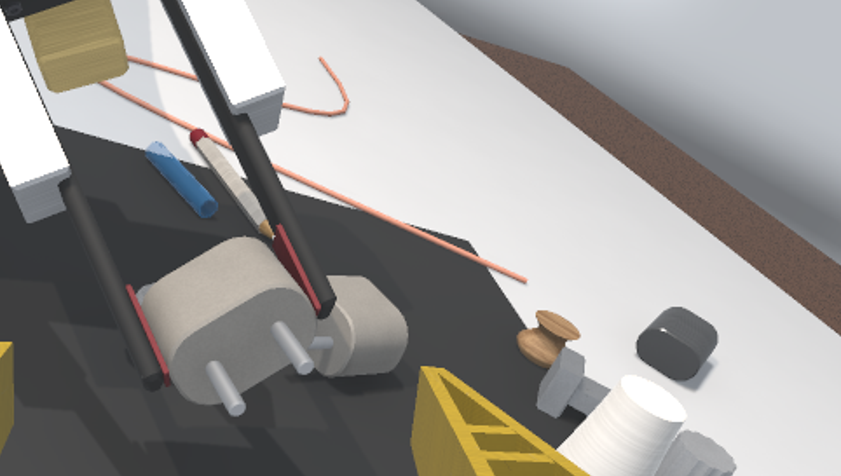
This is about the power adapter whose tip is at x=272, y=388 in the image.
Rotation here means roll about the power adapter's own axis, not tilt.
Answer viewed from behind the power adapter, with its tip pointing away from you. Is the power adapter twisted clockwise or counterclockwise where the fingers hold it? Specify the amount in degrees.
Clockwise, 11°
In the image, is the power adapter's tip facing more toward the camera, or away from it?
Toward
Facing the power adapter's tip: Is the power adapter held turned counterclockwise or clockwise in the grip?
Counterclockwise
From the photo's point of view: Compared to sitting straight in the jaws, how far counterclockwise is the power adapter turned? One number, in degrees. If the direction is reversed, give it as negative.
11
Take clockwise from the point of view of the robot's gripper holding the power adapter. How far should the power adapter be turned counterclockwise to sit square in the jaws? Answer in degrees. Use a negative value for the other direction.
11
